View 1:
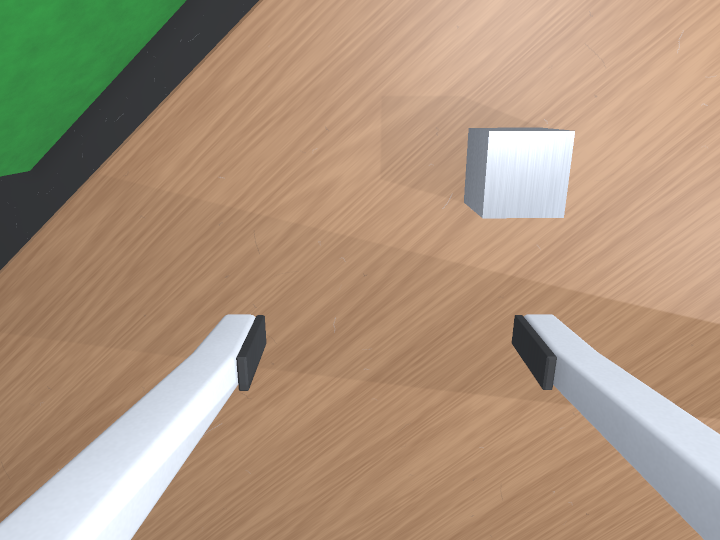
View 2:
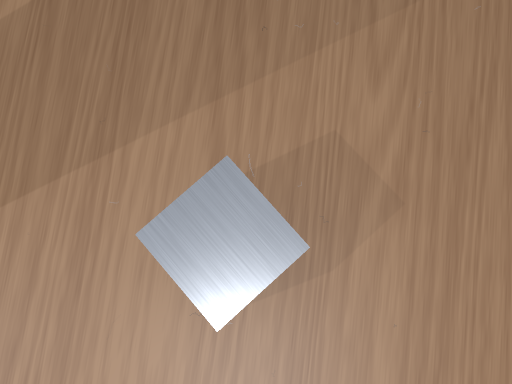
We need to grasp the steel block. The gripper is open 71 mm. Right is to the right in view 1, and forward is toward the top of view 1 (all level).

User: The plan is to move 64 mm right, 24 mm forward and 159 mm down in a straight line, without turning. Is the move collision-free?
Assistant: No
